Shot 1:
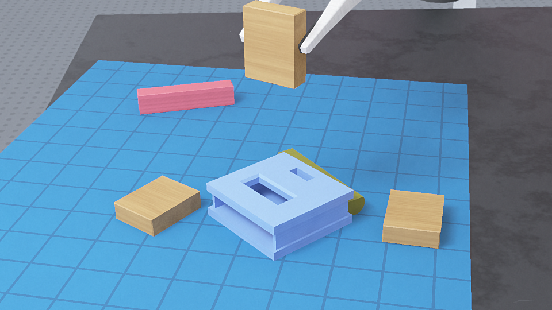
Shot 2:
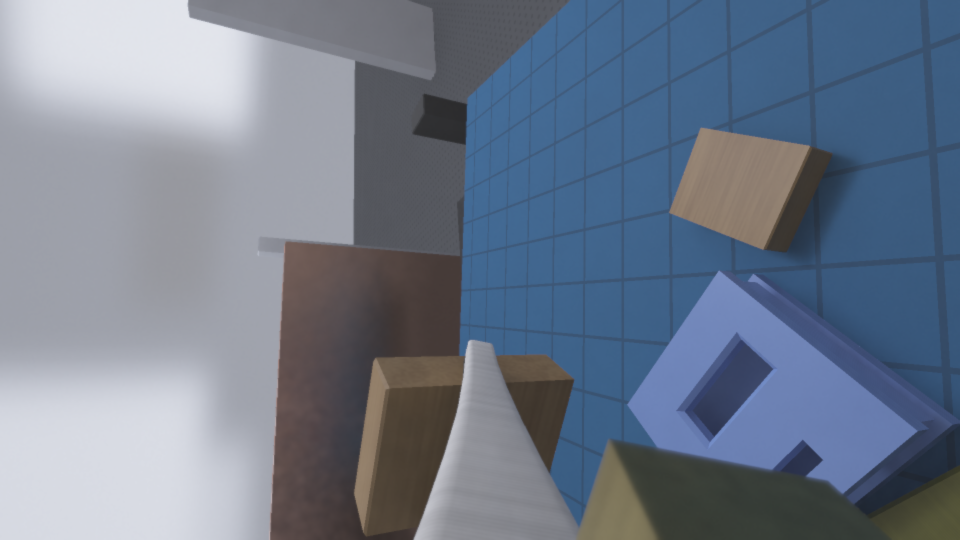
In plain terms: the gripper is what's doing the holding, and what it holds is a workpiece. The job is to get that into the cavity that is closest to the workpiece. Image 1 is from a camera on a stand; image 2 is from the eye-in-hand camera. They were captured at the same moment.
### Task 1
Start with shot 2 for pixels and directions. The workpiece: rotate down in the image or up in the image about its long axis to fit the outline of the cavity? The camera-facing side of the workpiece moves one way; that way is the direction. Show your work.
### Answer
Across its leading end, its midline runs from (531, 483) to (560, 368)
Matched to the cavity, that would run from (522, 468) to (572, 381)
So it's rolled about 18° up in the image
Answer: Down

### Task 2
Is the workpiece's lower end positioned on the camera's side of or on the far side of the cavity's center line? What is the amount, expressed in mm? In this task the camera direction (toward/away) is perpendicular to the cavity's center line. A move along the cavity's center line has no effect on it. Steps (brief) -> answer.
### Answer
Shot 2: leading end at (545, 428), cavity at (721, 392)
Shot 1: leading end at (275, 79), cavity at (268, 188)
Let g be the gap along the axis, d the offset away from shot 2's camera, and s the offset downward in shot 2
s ≈ 6.5 mm
In shot 2 it looks 49.9 mm out along the axis: 0.6 g + 0.8 d - 0.02 s = 49.9
In shot 1 it looks 77.8 mm out along the axis: 0.86 g - 0.51 d + 0.02 s = 77.8
Solving: g = 88.2 mm, d = -3.6 mm
Answer: 3.6 mm to the camera's side

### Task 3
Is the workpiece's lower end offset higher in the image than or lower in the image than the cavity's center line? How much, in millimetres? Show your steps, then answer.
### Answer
Leading end at (545, 428), cavity at (721, 392)
Gap along the axis ≈ 88.0 mm
Pushed straight in, it lands at (734, 408)
Its miss has a component of 17.5 px down in the image
Scale that way ≈ 2.7 px/mm
Offset = 17.5 / 2.7 = 6.5 mm
Answer: 6.5 mm lower

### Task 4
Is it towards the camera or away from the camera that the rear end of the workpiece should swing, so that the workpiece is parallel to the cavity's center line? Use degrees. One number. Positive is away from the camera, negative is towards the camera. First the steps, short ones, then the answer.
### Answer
Leading end at (545, 428)
50 mm back along its center line: (383, 444)
If it were straight, that would be at (383, 444)
The difference has a component of 0.0 px away from the camera
At about 1.01 px/mm, that's 0.0 / 1.01 = 0.0 mm
Its rear end leans asin(0.0 / 50) = 0° that way
Answer: 0

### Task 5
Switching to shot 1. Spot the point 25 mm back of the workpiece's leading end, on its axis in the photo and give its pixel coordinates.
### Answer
(274, 47)

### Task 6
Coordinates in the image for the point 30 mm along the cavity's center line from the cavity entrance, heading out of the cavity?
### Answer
(267, 154)

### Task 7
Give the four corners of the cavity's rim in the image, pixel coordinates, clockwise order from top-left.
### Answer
(243, 181), (259, 174), (294, 196), (278, 203)

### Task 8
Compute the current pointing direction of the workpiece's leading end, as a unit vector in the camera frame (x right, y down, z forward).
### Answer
[0.01, 0.88, 0.47]

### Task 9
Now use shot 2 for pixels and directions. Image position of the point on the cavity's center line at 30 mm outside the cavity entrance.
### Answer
(667, 396)

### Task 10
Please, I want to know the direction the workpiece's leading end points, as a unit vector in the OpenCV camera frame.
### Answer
[0.90, 0.06, 0.44]

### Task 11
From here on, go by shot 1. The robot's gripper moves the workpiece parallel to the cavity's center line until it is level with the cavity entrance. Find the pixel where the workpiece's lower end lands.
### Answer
(276, 185)
